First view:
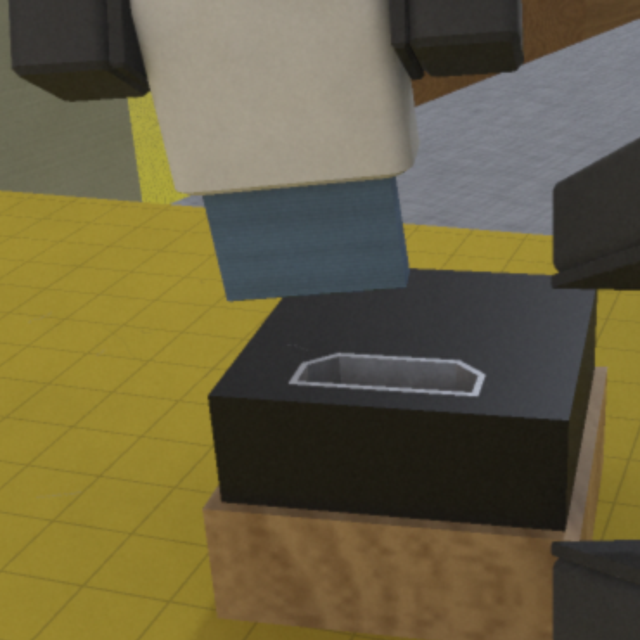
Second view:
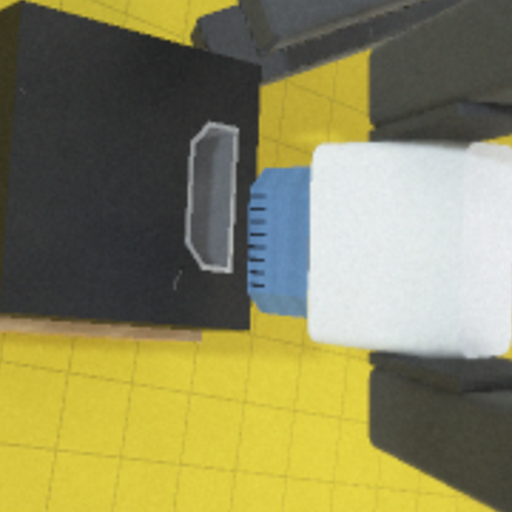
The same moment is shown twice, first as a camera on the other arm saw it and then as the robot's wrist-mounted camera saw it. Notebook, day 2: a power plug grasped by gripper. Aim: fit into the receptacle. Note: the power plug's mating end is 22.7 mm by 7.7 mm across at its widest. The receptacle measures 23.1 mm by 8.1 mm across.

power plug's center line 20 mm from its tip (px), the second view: (361, 244)
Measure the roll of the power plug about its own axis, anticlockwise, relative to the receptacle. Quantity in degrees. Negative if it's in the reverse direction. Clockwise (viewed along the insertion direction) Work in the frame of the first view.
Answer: +6
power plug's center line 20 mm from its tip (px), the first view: (291, 129)
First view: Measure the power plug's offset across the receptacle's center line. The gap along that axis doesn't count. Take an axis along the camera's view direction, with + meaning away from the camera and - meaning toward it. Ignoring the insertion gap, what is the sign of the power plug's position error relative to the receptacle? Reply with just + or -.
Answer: +
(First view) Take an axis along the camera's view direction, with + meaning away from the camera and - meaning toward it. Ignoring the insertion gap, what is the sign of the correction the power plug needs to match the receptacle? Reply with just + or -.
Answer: -
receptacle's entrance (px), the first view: (390, 373)
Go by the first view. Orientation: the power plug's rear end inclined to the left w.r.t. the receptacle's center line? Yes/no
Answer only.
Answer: yes
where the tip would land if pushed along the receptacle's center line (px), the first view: (327, 373)
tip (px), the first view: (321, 282)
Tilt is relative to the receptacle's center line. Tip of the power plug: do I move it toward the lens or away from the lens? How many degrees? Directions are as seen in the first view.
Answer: Toward the lens, 2°
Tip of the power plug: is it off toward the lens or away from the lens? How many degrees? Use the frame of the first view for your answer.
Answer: Away from the lens, 2°
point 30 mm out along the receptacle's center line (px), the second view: (337, 176)
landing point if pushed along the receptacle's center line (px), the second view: (215, 245)
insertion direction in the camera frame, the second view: [-0.64, 0.06, 0.76]
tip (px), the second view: (265, 240)
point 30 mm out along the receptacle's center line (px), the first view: (379, 148)
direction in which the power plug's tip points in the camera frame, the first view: [0.13, 0.85, 0.52]
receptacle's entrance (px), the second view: (211, 196)
